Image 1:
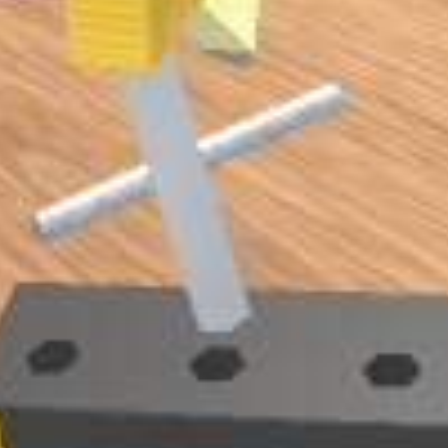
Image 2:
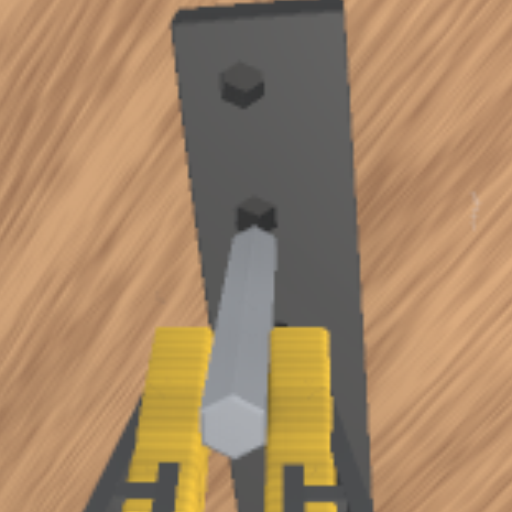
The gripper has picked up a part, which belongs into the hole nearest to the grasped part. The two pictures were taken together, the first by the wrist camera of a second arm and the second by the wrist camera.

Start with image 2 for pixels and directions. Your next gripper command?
Swing the part's back end 9° away from the viewer, pivoting on its tip. Roll it 5° anticlockwise, as seen from its back end. Shift the part 1.8 mm toward the viewer. Then guide it straight in.
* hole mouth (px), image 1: (217, 364)
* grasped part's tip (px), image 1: (224, 317)
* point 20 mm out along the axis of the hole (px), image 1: (198, 240)
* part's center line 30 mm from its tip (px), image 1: (159, 116)
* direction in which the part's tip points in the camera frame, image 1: [0.17, 0.81, 0.56]
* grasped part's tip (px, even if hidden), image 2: (254, 248)
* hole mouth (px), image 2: (255, 217)
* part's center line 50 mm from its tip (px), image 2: (238, 379)
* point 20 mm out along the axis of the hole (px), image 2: (250, 272)
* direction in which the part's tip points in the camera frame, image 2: [-0.03, -0.28, 0.96]
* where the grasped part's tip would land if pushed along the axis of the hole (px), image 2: (256, 227)
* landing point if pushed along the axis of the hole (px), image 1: (231, 364)
